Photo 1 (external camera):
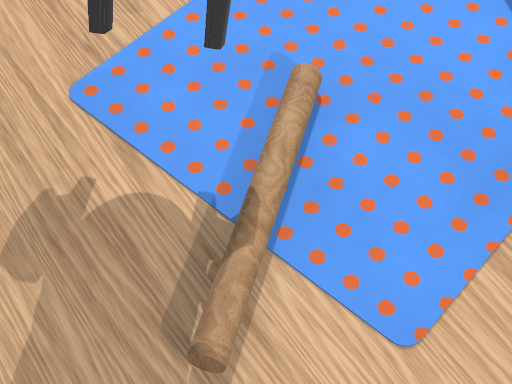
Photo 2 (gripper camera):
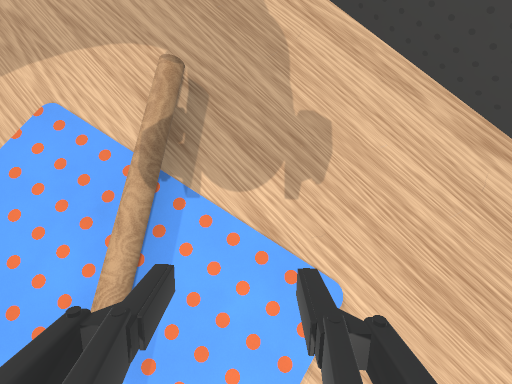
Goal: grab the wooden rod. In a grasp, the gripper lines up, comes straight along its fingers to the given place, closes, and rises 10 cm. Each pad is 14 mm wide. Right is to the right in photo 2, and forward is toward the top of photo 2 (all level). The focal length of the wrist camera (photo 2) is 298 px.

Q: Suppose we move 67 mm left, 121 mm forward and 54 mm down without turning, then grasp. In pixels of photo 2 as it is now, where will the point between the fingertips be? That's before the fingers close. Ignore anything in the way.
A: [156, 116]

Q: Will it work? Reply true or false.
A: true

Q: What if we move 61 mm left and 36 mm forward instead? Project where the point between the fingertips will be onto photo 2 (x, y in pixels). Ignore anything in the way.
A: [118, 205]

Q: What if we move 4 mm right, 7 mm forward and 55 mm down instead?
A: [246, 269]
